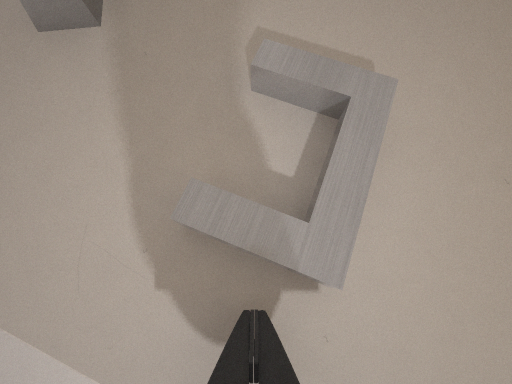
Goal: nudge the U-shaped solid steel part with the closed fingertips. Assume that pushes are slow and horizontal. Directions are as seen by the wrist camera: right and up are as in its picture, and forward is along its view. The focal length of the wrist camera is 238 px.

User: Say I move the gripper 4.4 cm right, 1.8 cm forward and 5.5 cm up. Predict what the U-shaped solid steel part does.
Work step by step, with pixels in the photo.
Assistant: The push goes from (254, 318) to (321, 220).
In the photo, it goes mostly up.
The center of mass is at (309, 157).
The push's line passes right of the center of mass.
Pushing up, right of the center of mass, turns it counterclockwise.
Answer: It slides, and turns counterclockwise by about 10° (seen from above).
